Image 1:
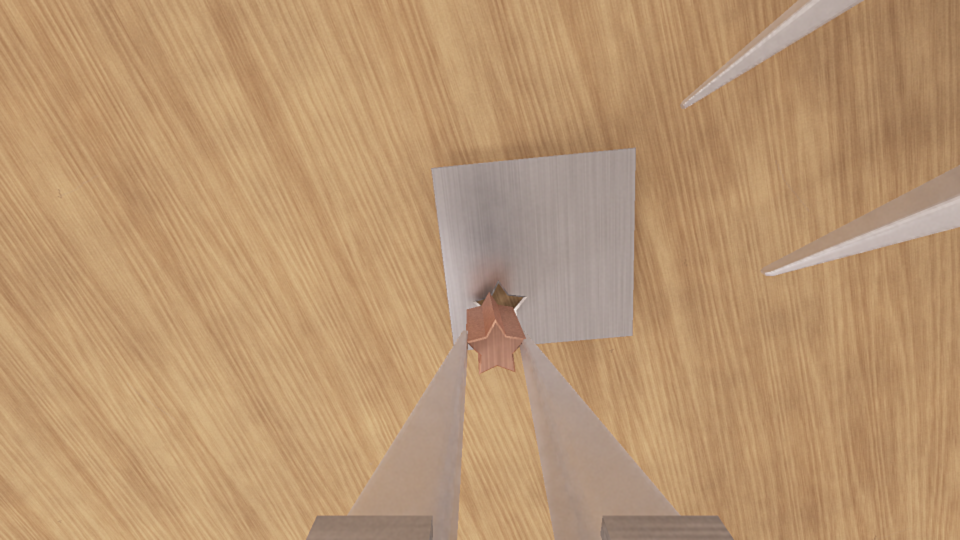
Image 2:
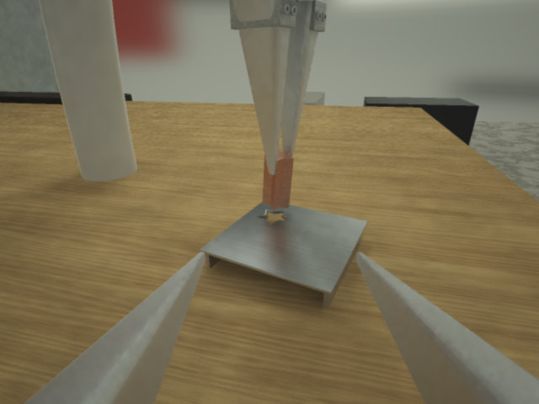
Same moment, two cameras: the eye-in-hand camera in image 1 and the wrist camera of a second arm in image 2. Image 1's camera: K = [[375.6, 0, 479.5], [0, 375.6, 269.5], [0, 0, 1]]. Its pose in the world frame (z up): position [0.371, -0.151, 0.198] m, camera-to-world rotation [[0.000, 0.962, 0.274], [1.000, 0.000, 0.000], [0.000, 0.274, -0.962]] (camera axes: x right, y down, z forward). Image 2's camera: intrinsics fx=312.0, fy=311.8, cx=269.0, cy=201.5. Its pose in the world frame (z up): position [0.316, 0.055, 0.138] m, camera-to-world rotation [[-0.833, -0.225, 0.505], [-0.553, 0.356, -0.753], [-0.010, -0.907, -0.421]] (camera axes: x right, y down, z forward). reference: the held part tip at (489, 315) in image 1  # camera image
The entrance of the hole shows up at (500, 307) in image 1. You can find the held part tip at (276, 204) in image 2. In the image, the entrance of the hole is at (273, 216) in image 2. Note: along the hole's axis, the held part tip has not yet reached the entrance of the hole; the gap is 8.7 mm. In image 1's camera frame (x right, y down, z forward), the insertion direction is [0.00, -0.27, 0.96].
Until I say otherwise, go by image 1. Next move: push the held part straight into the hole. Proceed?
No. Swing the held part's back end 2° left and 5° away from the camera, pivoting on its leading end. Roll it 3° counterclockwise, as seen from its back end. Move the held part 5.7 mm right. Then slide it straight in.
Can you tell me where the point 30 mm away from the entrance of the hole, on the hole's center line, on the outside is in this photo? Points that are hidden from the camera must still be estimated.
(504, 332)
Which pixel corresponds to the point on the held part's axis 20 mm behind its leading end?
(492, 328)
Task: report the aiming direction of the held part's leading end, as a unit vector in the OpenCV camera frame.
[-0.03, -0.18, 0.98]
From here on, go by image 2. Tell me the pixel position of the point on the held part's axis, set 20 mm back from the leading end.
(277, 182)
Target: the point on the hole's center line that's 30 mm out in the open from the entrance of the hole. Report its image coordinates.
(273, 182)
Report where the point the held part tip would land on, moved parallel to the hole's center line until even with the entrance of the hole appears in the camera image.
(276, 213)
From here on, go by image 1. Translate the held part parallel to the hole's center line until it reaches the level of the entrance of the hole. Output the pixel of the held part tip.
(489, 308)
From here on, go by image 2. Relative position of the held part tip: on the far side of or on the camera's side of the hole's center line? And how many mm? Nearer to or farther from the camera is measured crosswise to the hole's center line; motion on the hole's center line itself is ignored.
5.1 mm to the far side
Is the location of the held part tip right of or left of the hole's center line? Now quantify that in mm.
2.5 mm right
